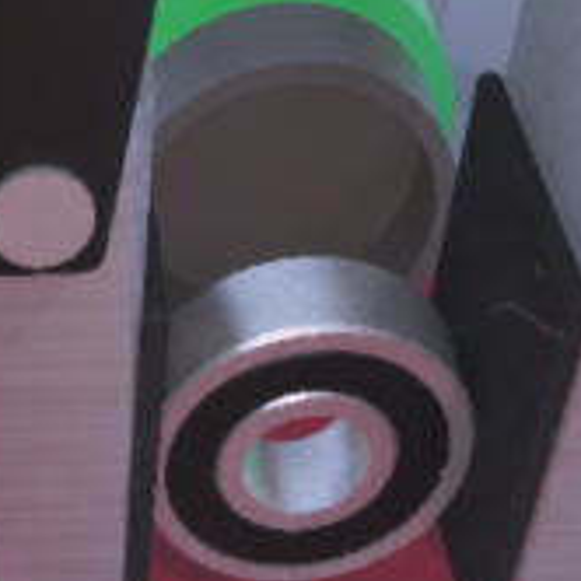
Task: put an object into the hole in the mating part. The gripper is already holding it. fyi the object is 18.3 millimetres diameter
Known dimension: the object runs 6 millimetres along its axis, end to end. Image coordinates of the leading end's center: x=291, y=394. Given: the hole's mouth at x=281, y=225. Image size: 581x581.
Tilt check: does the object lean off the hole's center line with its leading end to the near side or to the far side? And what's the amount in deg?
0 degrees

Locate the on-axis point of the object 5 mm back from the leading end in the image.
x=303, y=451

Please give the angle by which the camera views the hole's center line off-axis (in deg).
35

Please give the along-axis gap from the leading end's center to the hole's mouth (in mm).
15.9

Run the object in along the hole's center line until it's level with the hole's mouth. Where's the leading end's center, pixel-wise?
x=257, y=235

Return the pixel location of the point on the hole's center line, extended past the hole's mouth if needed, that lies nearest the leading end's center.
x=317, y=384

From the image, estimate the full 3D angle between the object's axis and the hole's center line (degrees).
0
